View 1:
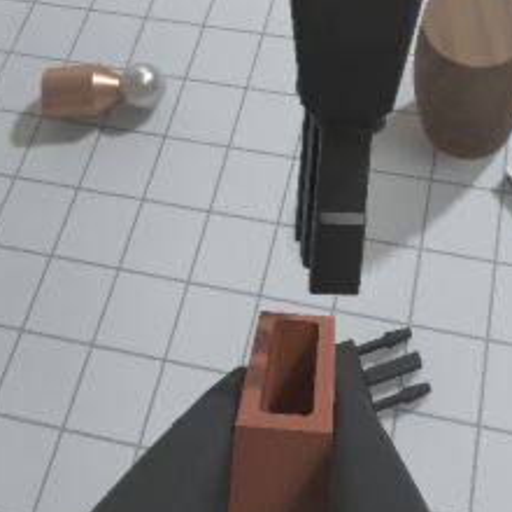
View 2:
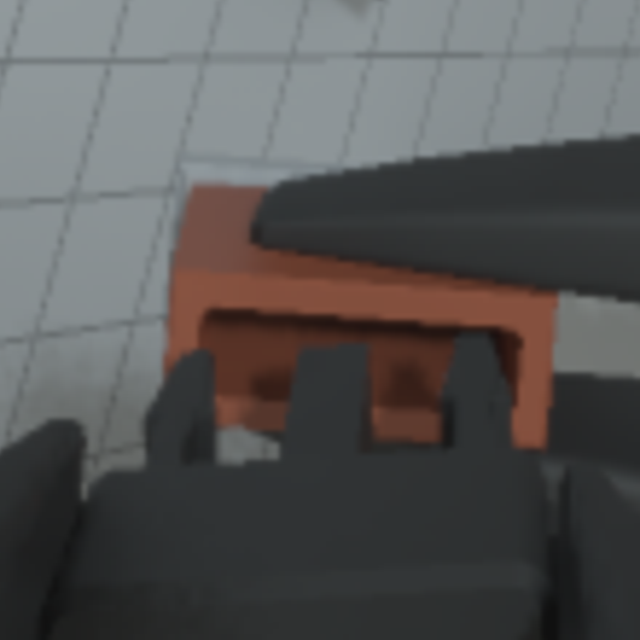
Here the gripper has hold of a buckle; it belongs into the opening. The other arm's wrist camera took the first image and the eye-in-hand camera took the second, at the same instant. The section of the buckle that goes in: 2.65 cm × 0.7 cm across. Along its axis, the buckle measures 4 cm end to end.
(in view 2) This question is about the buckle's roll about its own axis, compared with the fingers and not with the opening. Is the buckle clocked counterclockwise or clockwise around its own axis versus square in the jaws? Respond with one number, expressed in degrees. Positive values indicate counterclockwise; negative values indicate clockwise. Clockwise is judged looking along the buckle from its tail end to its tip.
8
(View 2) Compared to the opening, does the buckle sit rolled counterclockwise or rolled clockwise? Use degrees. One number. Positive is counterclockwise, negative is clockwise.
8
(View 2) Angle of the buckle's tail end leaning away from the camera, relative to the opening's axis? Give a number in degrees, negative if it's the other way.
0
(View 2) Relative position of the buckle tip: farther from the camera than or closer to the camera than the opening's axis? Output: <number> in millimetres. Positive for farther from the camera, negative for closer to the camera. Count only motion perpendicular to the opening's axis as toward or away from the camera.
-3.8
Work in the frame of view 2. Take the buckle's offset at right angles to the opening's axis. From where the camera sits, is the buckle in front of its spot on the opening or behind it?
in front
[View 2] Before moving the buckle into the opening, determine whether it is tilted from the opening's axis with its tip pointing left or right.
right
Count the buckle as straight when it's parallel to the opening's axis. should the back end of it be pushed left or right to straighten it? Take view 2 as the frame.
right
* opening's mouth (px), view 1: [291, 362]
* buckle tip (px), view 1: [324, 263]
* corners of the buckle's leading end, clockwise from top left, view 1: [293, 236], [336, 237], [360, 295], [309, 294]
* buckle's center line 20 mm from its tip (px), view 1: [334, 130]
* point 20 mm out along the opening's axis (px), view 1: [302, 231]
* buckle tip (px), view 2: [337, 388]
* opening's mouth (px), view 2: [358, 361]
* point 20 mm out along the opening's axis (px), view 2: [360, 468]
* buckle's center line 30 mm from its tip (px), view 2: [310, 581]
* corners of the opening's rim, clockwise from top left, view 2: [200, 305], [523, 328], [515, 417], [192, 395]
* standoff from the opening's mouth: 14.6 mm
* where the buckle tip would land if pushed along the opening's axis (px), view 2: [338, 316]
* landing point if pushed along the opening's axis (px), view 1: [316, 357]
